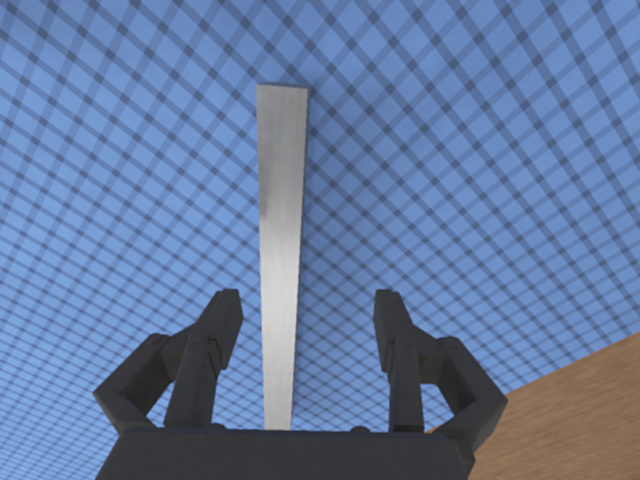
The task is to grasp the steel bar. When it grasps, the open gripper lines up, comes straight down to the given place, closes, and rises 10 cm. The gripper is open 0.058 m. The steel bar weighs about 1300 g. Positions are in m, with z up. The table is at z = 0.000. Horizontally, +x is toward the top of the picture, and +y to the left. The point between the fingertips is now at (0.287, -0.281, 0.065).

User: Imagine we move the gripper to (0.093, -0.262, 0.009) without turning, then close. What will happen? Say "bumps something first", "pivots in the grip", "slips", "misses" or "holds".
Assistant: pivots in the grip

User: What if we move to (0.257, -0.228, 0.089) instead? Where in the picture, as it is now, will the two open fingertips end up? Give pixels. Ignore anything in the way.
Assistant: (113, 392) and (247, 394)

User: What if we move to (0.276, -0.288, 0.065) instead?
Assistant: (259, 322) and (386, 323)

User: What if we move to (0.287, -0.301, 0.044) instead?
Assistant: (292, 275) and (409, 276)

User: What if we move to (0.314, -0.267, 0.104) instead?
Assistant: (146, 321) and (349, 323)

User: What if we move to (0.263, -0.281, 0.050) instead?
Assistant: (255, 318) and (366, 319)

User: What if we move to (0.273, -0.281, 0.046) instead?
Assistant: (254, 298) and (366, 299)
